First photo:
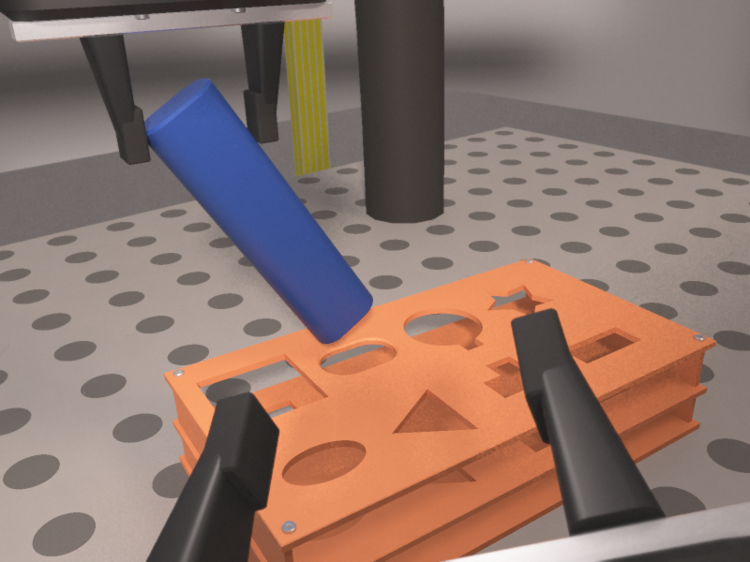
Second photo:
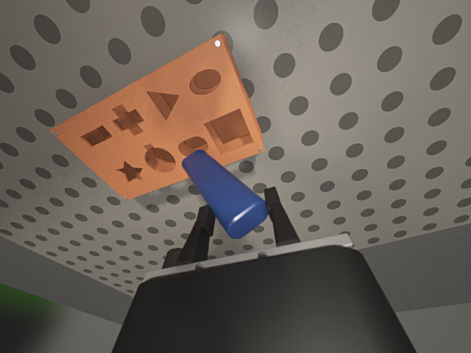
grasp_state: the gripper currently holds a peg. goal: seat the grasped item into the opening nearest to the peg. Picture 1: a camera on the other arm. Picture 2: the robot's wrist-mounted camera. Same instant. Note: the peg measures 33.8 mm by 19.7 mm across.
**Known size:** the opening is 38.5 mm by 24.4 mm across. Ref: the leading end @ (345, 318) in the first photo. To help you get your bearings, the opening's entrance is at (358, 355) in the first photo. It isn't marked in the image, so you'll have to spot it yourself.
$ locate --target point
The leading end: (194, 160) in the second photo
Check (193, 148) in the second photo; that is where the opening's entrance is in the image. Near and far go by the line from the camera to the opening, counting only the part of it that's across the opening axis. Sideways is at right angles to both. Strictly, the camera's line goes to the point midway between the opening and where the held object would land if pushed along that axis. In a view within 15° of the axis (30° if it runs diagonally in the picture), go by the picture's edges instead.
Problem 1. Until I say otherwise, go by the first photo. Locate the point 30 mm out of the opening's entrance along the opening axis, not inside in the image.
(355, 299)
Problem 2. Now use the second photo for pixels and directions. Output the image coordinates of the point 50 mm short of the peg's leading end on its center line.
(209, 176)
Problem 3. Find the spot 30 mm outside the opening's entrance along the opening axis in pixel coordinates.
(187, 161)
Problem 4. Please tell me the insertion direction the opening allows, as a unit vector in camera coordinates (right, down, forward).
[0.02, -0.61, 0.79]
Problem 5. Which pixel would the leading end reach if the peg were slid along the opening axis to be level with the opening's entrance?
(197, 153)
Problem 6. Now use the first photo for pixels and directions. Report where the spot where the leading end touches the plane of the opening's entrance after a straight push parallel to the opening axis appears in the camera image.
(347, 348)
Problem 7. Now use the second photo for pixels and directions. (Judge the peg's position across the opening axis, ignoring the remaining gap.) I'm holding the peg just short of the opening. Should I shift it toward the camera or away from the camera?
I should shift it toward the camera.
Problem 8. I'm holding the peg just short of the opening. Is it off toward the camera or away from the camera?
It's off away from the camera.
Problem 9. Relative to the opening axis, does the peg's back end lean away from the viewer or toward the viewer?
Toward
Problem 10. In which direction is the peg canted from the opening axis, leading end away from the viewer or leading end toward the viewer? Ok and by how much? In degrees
Away, 23°
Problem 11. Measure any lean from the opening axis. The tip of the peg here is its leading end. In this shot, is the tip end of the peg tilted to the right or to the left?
It's tilted to the left.
